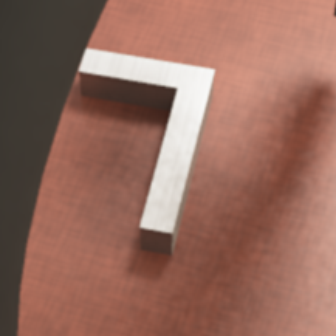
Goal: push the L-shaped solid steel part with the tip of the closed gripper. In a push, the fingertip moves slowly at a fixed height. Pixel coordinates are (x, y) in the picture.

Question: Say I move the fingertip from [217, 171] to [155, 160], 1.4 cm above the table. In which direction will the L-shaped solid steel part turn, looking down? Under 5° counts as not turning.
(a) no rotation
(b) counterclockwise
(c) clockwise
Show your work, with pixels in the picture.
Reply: In the picture, it goes mostly left.
The center of mass is at [162, 130].
The push's line passes below the center of mass.
Pushing left, below the center of mass, turns it clockwise.
Answer: c
